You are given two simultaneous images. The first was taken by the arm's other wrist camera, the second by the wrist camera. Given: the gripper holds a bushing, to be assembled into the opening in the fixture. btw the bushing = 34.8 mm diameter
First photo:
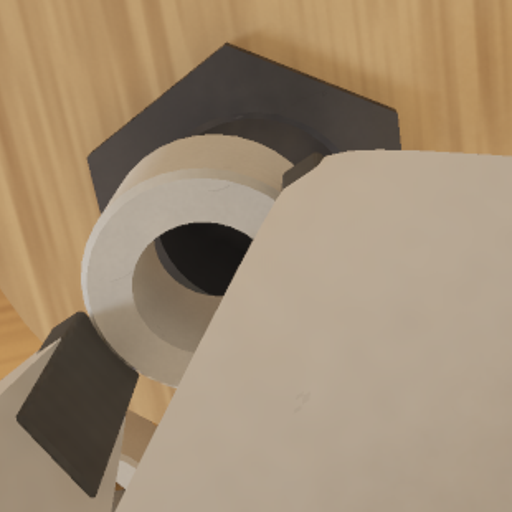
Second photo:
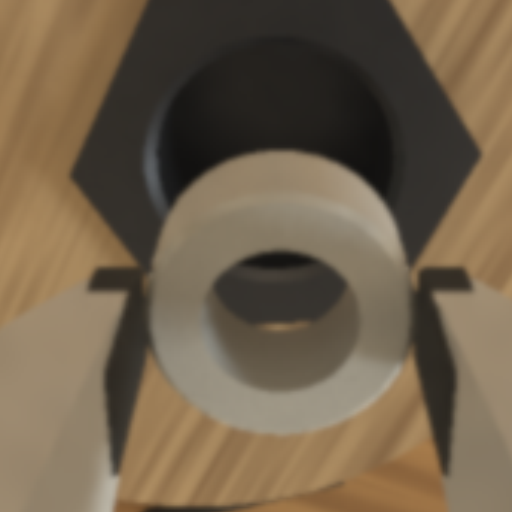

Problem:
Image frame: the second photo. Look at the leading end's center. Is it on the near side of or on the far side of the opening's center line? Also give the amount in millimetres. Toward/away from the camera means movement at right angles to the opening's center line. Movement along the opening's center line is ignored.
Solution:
7.7 mm to the far side
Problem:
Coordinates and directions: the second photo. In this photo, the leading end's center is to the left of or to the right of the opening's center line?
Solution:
Right
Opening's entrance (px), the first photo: (255, 219)
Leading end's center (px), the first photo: (217, 239)
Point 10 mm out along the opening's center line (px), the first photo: (253, 240)
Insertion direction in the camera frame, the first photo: [-0.01, -0.33, 0.95]
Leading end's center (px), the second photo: (279, 267)
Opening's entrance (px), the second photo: (274, 165)
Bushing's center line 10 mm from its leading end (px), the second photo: (280, 298)
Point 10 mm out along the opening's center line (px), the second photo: (274, 186)
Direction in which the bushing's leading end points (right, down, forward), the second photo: [-0.01, -0.39, 0.92]
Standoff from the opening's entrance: 23.0 mm
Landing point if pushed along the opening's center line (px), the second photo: (279, 209)
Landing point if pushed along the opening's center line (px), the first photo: (228, 190)
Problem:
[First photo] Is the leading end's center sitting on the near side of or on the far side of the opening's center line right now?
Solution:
Near side
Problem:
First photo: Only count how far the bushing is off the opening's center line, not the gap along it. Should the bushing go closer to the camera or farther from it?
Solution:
Farther
